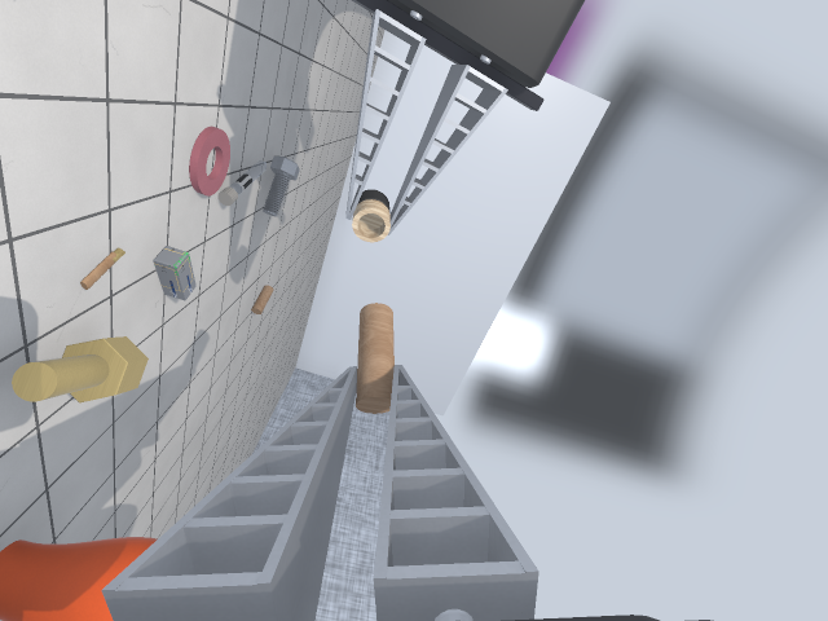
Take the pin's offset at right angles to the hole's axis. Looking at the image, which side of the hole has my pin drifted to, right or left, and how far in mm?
Right, 3.3 mm

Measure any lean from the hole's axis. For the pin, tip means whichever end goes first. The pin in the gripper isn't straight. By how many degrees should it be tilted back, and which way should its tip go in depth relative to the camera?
9°, tip away from the camera

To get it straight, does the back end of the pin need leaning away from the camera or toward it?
Toward the camera

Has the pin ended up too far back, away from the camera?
Yes
